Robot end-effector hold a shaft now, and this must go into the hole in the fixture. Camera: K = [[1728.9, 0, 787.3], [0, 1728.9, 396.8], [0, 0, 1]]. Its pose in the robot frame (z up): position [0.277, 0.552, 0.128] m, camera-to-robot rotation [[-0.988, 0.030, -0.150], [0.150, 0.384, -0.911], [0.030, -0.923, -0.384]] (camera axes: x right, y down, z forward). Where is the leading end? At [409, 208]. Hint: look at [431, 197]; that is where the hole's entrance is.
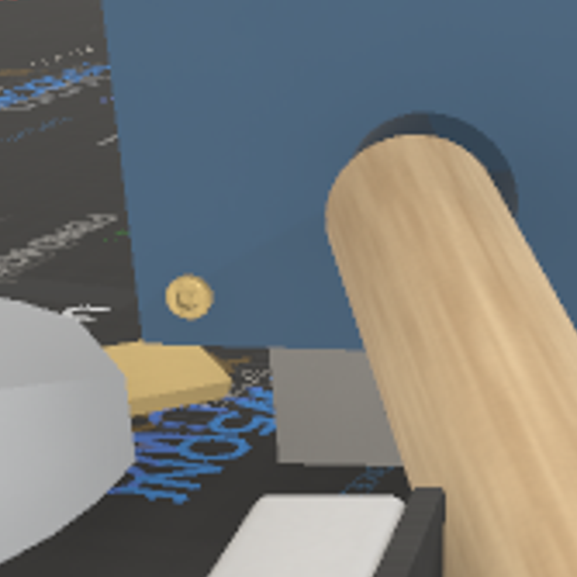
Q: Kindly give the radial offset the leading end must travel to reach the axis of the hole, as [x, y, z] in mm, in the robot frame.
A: [-1.6, 0.2, 0.4]
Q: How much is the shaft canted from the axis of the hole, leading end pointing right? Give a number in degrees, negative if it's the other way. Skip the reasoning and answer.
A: -20
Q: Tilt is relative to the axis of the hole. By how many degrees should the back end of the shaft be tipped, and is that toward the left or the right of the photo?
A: 20°, toward the left.
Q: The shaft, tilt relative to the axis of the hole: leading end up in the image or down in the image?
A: Up
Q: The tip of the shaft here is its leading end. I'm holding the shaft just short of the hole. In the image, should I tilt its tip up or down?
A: Down
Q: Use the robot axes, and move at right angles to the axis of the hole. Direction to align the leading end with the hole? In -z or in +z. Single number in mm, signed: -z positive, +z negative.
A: 0
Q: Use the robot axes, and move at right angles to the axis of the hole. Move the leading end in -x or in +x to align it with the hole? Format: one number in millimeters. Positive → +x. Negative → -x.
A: -2
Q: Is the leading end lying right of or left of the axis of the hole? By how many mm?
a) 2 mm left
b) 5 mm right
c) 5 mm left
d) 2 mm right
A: a
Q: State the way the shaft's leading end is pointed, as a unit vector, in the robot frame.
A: [0.21, -0.97, 0.12]
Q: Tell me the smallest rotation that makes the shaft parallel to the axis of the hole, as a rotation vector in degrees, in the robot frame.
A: [7, -1, -21]
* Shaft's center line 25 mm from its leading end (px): [459, 319]
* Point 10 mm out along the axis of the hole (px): [411, 226]
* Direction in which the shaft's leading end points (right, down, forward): [-0.35, -0.48, 0.81]
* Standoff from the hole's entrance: 3 mm
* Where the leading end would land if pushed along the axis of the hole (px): [415, 200]
